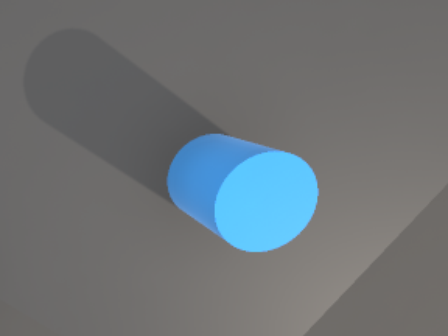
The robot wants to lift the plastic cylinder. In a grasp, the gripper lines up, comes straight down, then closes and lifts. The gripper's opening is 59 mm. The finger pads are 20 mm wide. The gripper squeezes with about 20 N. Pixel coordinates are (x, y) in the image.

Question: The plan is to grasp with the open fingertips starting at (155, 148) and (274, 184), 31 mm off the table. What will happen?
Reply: A finger hits the plastic cylinder on the way in.
